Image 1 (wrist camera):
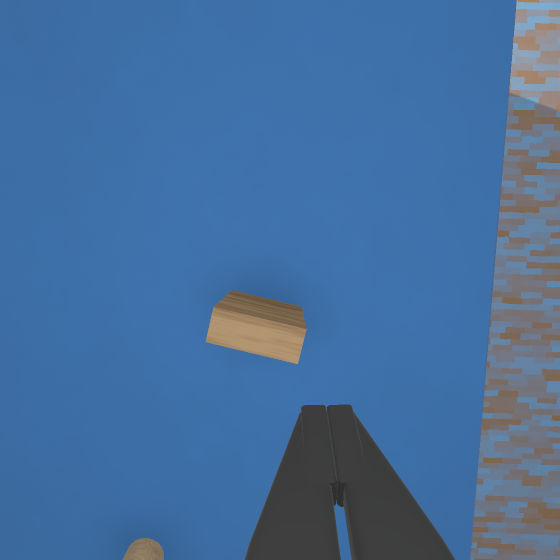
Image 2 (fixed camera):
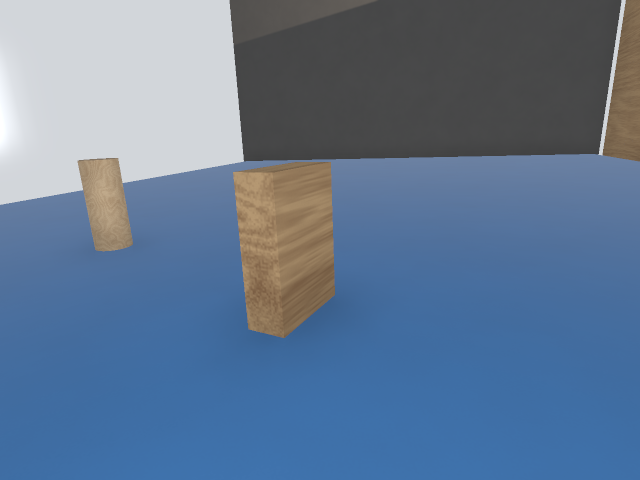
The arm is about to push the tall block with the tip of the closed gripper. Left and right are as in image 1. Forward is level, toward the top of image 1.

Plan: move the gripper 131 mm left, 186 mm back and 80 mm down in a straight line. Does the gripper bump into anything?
No
